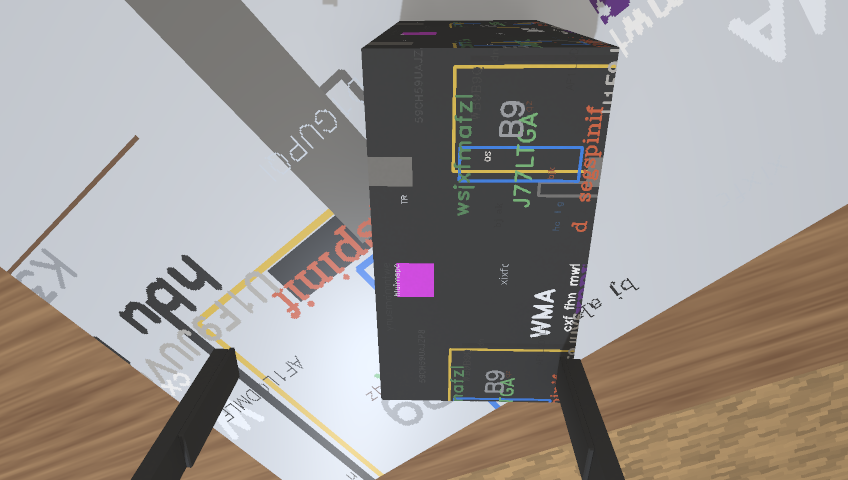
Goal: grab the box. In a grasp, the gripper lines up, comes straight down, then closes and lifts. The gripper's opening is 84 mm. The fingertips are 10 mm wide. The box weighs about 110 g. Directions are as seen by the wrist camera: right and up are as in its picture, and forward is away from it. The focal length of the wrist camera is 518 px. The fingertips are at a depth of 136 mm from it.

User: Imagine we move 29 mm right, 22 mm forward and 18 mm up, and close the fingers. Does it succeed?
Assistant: Yes.

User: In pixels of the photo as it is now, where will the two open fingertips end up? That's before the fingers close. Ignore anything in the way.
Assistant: (356, 287) and (633, 294)

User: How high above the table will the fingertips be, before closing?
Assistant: 72 mm

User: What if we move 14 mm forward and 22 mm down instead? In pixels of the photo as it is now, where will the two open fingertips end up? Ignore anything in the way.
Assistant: (254, 426) and (545, 435)

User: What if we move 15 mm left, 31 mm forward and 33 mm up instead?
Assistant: (226, 237) and (486, 243)

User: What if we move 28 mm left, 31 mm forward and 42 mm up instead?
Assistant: (185, 209) and (445, 214)

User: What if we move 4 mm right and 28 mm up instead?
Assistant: (251, 256) and (571, 264)
